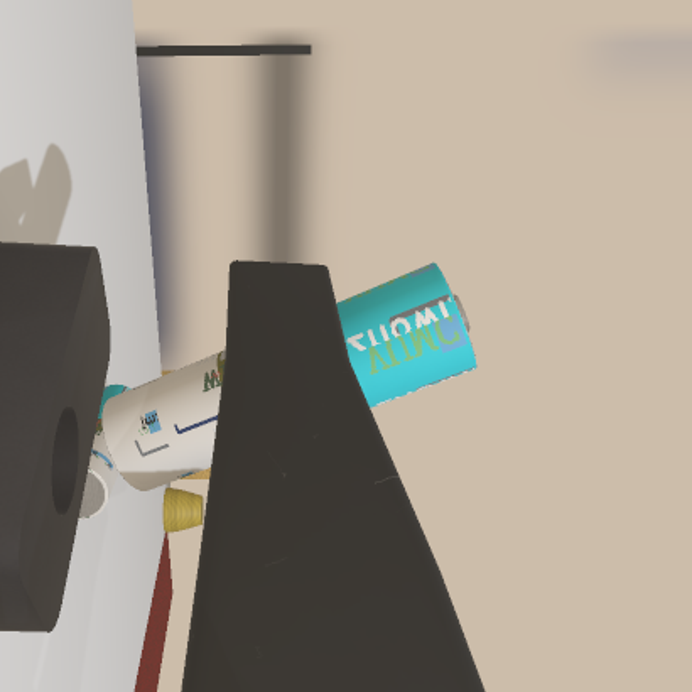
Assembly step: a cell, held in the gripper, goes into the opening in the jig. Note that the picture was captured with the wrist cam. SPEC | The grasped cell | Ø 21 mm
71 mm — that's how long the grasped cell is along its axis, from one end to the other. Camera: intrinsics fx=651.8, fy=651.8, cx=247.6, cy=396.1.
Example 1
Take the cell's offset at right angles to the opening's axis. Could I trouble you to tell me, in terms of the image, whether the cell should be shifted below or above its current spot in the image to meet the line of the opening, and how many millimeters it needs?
Below, 3.8 mm
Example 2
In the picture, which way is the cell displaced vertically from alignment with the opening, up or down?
Up
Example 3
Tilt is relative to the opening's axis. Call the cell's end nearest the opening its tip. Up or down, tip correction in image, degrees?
Up 22°
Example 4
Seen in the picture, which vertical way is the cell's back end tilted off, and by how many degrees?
Up, 22°
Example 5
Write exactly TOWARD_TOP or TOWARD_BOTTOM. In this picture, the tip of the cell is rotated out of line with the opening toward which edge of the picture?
TOWARD_BOTTOM
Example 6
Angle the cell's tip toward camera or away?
toward
